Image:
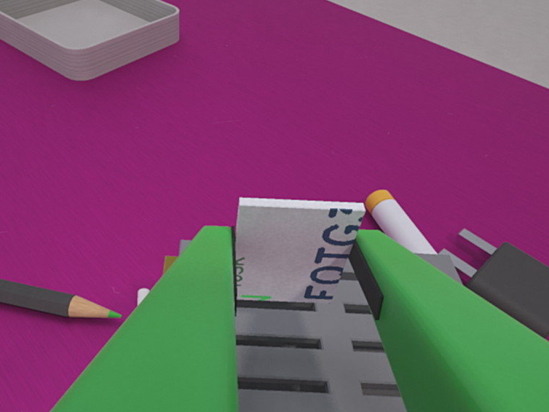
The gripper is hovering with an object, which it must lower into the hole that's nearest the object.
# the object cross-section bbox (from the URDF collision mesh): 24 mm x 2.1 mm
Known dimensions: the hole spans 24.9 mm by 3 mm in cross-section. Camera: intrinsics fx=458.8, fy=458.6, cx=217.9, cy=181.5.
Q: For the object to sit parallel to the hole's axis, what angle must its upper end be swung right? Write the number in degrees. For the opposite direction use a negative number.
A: 1

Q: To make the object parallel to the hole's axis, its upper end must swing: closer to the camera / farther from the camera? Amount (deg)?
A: farther, 1°

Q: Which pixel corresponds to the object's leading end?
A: (279, 297)

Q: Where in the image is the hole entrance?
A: (274, 341)

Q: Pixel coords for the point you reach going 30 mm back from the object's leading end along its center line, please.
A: (300, 210)

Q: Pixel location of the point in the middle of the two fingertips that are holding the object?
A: (289, 237)

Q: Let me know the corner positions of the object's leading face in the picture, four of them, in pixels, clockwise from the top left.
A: (229, 292), (329, 296), (330, 303), (229, 299)

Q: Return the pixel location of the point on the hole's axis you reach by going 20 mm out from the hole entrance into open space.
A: (287, 297)

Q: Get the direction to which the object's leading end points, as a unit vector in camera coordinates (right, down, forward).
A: [-0.04, 0.73, 0.68]

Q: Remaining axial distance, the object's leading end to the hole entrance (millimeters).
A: 19 mm

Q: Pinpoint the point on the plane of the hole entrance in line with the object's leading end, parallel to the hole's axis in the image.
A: (269, 338)

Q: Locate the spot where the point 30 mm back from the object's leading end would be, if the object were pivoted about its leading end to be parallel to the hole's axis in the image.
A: (303, 209)
